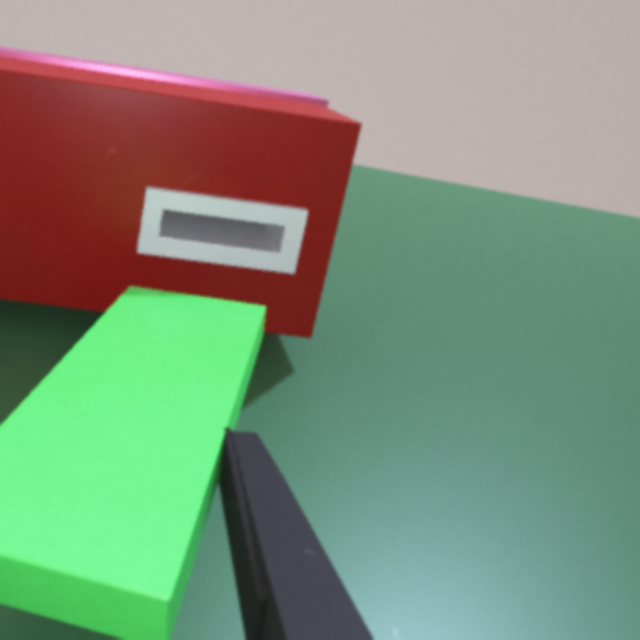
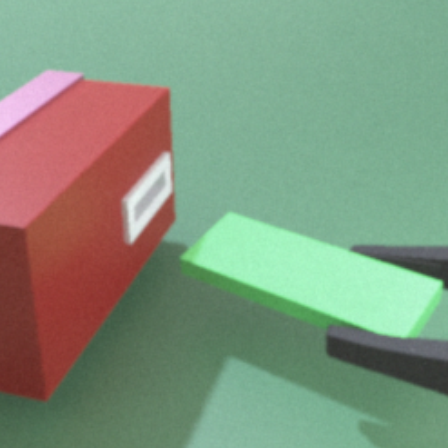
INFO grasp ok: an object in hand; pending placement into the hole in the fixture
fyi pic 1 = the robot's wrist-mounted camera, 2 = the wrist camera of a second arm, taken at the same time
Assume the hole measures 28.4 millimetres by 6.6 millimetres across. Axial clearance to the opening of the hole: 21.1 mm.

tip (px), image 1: [195, 310]
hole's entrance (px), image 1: [222, 232]
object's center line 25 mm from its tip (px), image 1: [162, 364]
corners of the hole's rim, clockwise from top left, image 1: [163, 209], [285, 226], [279, 253], [158, 237]
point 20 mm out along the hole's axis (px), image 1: [233, 262]
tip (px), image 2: [206, 241]
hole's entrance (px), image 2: [151, 196]
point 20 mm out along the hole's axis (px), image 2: [207, 203]
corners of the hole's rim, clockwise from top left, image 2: [165, 169], [166, 185], [135, 225], [134, 207]
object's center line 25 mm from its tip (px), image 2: [271, 265]
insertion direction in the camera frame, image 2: [-0.96, -0.10, 0.27]
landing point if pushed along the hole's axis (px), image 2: [145, 233]
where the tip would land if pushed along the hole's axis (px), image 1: [188, 272]
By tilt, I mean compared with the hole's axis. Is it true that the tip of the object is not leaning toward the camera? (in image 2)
Yes
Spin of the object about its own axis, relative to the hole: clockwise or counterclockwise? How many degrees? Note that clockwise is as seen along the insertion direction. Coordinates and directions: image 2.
6° counterclockwise
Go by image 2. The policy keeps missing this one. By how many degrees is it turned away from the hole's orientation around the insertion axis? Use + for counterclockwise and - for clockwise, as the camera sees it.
6°
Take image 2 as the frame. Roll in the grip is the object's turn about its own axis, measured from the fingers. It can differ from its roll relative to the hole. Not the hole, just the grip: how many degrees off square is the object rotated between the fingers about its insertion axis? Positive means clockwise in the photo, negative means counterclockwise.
-2°
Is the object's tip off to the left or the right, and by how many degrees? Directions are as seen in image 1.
The right, 16°
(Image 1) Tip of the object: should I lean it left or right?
Left.
